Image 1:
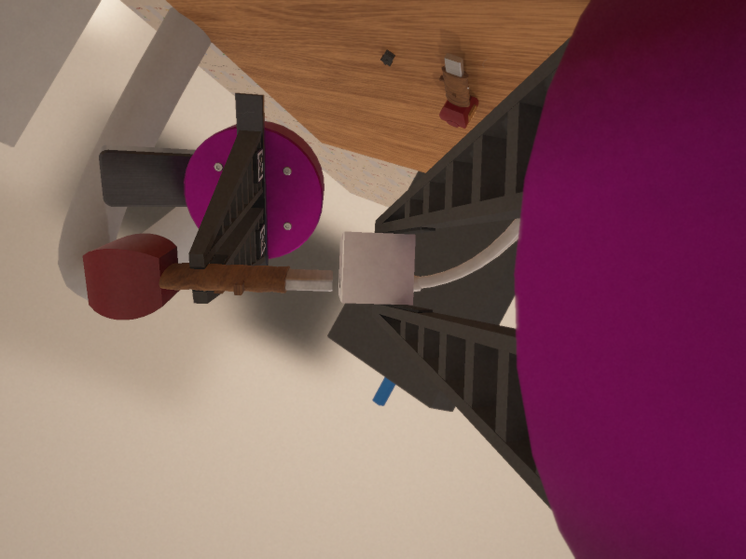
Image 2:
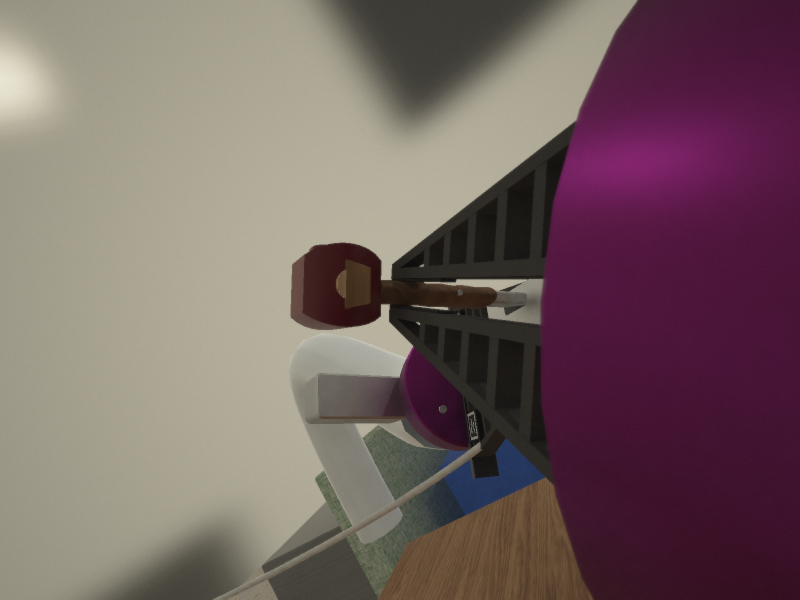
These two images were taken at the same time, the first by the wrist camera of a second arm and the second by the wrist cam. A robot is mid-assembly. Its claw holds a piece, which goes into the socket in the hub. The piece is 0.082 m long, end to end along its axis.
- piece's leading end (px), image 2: [515, 300]
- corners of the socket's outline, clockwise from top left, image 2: [503, 304], [524, 292], [527, 304], [505, 316]
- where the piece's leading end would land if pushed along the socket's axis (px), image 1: [339, 280]

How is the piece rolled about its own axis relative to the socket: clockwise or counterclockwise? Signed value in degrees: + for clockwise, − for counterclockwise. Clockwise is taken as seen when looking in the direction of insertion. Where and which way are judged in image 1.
15

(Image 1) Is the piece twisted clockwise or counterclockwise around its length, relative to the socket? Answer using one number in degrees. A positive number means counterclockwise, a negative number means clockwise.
-15

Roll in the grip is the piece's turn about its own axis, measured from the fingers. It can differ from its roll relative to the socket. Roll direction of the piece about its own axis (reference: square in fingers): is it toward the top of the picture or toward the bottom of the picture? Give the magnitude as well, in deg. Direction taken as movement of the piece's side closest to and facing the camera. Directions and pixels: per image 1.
8° up
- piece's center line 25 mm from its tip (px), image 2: [458, 296]
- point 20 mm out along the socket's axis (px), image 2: [470, 302]
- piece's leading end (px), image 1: [332, 280]
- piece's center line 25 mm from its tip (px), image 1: [264, 278]

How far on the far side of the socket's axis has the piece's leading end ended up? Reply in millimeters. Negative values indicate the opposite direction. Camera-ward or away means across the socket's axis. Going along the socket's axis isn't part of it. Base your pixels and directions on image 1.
4.2
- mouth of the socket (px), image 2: [514, 304]
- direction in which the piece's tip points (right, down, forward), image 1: [0.99, 0.03, 0.11]
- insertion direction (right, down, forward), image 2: [0.91, 0.05, 0.41]
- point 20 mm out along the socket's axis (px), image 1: [284, 279]
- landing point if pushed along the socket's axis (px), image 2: [521, 300]
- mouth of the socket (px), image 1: [340, 281]
